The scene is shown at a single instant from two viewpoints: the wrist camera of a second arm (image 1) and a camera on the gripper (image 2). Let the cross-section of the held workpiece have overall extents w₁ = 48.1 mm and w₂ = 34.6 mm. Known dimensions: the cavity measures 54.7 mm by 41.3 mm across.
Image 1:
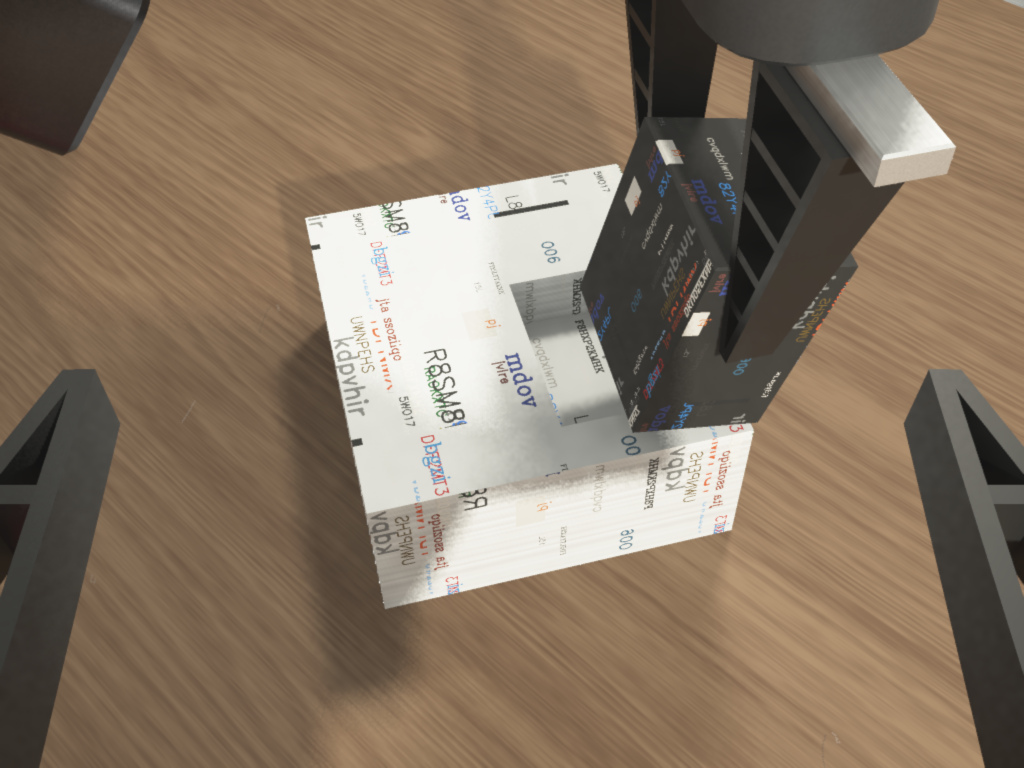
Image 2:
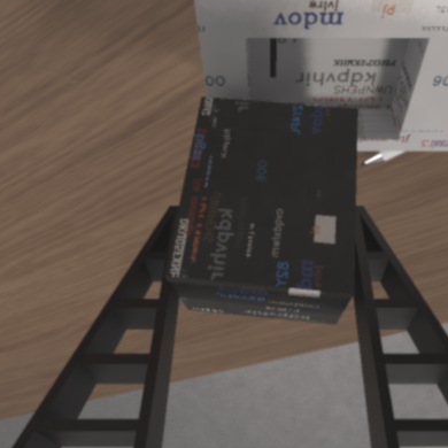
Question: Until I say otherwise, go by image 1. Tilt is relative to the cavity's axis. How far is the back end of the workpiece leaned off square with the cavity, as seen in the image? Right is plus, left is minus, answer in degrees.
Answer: 13.5°
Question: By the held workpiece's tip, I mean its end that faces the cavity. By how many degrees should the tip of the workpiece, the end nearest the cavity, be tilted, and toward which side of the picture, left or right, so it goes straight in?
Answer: 13.5° to the right
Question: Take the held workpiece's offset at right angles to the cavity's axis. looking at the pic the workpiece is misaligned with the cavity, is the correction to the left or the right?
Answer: to the left
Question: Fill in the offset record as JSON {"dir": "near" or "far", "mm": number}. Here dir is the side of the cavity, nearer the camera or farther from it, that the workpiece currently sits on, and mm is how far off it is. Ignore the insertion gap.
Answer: {"dir": "near", "mm": 11.8}
